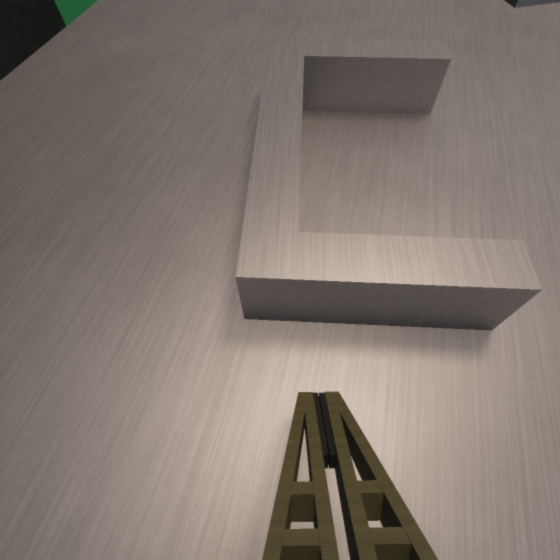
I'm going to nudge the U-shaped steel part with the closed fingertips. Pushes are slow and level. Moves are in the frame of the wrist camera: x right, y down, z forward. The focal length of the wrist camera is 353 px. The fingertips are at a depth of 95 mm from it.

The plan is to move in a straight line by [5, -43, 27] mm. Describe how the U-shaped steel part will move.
It slides along with almost no turn.

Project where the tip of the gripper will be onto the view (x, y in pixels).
[323, 247]
